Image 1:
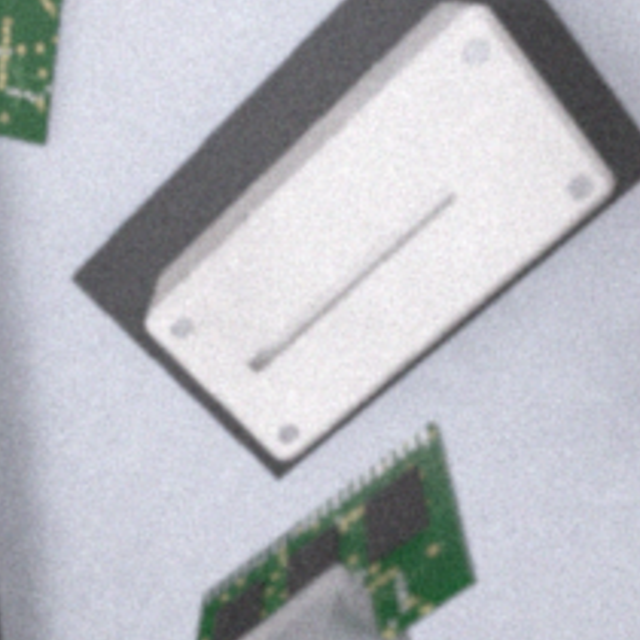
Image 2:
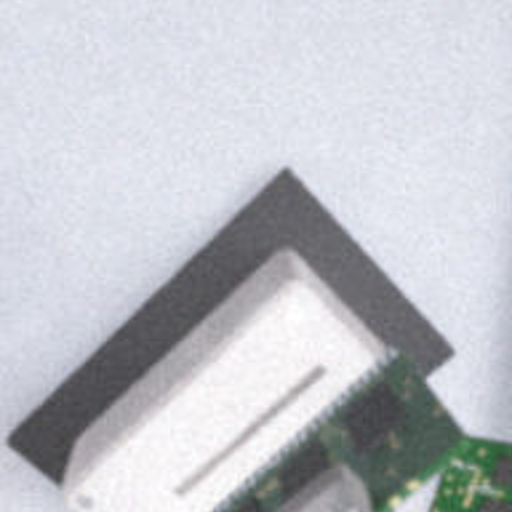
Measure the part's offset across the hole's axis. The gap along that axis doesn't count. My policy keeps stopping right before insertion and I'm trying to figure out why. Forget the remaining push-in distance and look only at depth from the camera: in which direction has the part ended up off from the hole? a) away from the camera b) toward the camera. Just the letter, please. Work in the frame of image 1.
a

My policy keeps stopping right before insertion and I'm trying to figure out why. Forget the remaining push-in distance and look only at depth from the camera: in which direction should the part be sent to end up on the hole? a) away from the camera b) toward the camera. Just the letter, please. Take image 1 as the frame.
b

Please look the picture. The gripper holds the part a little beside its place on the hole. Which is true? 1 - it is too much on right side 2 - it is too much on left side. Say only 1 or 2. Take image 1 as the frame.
2

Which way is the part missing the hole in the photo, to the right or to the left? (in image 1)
It's missing it to the left.

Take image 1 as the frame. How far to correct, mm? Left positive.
-12.1 mm

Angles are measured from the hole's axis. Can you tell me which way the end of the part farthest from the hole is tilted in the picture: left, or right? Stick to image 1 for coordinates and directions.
Left

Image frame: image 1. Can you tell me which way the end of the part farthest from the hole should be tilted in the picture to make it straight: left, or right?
Right

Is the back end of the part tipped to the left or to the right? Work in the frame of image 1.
left
